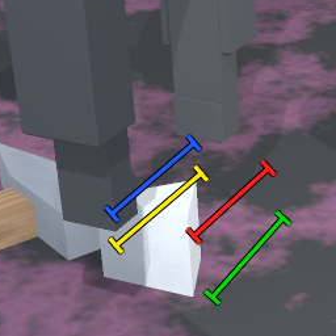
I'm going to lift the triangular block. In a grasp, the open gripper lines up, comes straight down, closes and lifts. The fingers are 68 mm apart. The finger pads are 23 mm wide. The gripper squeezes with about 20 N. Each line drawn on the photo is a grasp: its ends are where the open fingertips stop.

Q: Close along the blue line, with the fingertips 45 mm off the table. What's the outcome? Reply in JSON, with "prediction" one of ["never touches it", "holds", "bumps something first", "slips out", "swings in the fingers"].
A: {"prediction": "never touches it"}
